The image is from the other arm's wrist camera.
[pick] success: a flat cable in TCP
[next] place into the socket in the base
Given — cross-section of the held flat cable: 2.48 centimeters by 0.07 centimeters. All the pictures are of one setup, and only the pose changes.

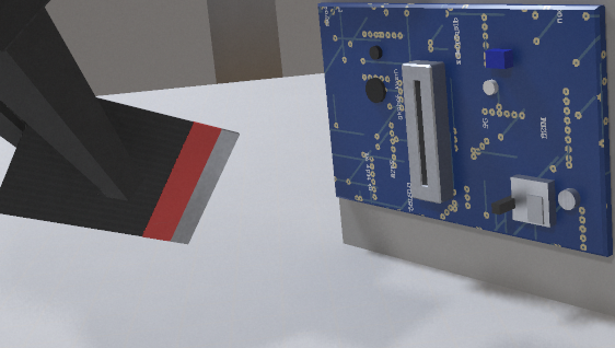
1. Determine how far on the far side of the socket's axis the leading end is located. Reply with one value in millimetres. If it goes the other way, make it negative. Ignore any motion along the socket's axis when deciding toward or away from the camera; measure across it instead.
-7.0
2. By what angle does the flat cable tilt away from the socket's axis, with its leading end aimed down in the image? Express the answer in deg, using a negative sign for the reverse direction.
+25
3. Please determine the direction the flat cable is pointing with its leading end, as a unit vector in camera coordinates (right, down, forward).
[0.77, 0.22, 0.60]

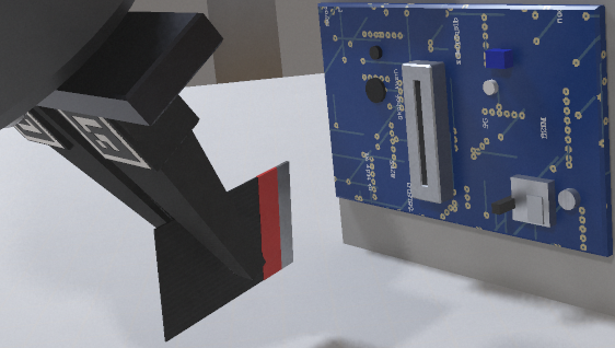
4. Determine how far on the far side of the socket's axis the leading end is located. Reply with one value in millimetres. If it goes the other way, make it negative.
+8.2
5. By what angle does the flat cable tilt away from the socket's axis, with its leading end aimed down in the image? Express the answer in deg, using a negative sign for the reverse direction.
-8
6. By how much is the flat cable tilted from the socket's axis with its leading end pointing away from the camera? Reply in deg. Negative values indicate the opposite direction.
+7
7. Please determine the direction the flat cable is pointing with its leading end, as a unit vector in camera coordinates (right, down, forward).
[0.60, -0.30, 0.74]

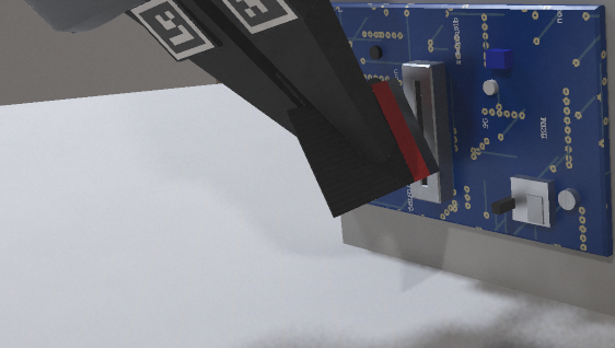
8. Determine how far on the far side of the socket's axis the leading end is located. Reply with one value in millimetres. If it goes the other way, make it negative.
-0.9
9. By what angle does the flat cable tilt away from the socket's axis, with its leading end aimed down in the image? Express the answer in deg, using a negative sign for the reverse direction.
-2
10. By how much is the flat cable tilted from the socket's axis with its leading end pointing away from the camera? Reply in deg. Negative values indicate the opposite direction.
+7
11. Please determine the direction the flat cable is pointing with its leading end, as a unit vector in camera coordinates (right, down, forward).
[0.63, -0.22, 0.74]

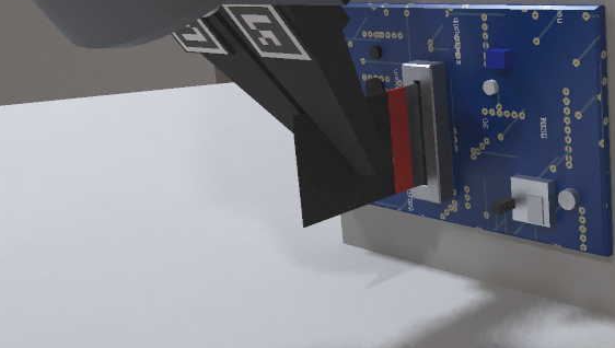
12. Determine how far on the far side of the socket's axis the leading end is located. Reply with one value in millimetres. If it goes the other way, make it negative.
0.0
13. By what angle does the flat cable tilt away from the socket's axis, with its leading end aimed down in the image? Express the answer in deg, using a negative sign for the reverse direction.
0
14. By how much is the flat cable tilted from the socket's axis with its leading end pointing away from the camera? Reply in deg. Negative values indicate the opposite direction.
0
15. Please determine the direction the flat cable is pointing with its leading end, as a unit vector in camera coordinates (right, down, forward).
[0.72, -0.21, 0.66]

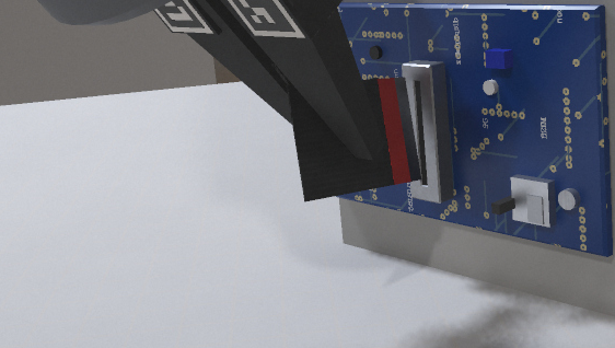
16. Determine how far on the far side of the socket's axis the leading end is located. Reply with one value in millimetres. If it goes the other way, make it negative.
-0.7
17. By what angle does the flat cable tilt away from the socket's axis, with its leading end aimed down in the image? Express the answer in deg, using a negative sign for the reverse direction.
+6
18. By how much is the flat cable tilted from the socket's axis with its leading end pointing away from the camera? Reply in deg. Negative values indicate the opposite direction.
+7
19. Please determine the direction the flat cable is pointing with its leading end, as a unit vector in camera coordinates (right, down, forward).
[0.67, -0.08, 0.73]

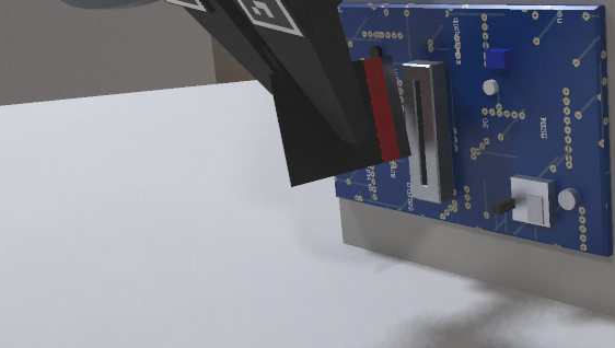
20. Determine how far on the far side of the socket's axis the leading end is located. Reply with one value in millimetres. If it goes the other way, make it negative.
+2.8
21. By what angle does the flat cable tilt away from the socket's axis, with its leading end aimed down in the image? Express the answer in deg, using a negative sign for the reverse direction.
+3
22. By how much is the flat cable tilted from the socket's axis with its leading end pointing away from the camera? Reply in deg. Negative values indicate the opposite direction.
+3
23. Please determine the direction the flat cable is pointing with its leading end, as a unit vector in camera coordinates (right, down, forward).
[0.70, -0.15, 0.70]

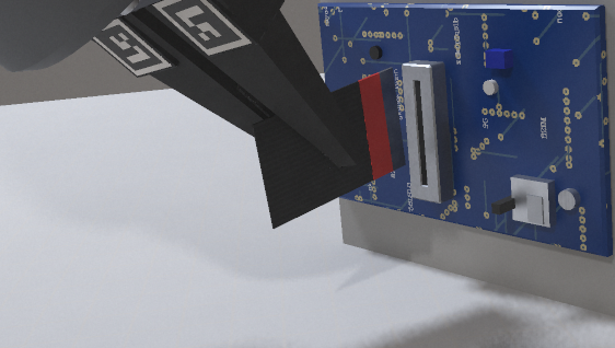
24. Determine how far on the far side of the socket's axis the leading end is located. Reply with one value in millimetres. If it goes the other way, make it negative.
-1.9
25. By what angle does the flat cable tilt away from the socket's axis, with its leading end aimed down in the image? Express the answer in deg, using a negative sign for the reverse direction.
-6
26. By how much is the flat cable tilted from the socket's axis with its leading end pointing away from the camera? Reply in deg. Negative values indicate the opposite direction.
-9
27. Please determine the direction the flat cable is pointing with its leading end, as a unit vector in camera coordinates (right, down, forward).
[0.77, -0.34, 0.54]

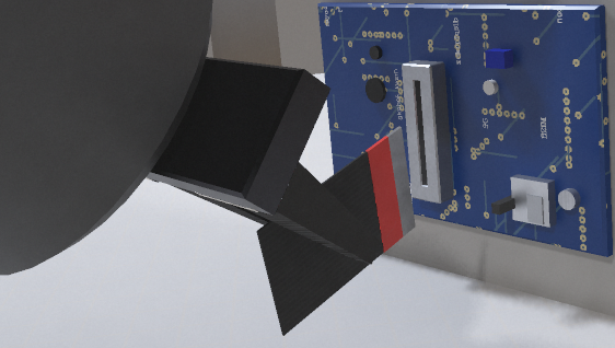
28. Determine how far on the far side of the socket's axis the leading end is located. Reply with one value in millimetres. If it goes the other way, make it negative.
-22.5
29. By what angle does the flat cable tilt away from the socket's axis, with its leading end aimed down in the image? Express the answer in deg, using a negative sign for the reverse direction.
-15
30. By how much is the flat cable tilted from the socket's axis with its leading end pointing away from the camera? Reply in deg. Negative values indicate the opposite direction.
-6
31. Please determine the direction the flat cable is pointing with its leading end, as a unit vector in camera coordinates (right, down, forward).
[0.67, -0.47, 0.58]
